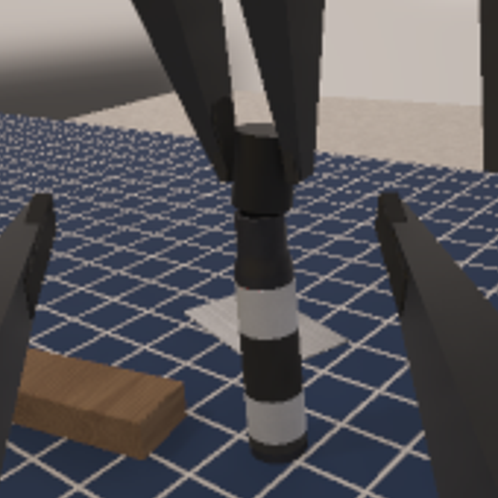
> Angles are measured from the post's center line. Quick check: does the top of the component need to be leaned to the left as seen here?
Yes.
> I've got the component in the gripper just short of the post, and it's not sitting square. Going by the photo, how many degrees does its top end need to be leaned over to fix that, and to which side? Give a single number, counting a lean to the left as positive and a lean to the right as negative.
8°
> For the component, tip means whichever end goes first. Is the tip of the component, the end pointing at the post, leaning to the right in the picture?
No
